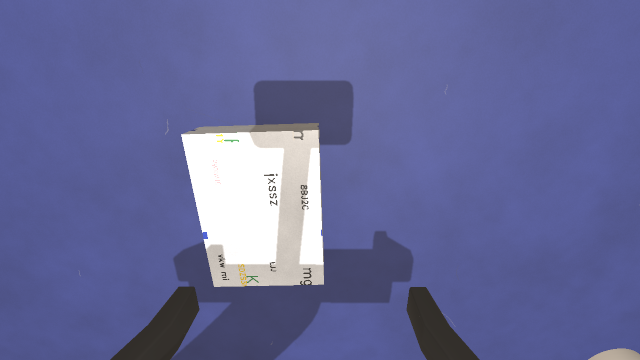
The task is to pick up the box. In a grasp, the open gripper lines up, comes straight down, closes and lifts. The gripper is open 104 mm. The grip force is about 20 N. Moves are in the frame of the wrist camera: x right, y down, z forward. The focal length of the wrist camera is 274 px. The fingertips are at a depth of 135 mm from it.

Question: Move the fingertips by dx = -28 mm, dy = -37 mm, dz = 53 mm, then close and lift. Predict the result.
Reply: It's held firmly, and lifts cleanly.
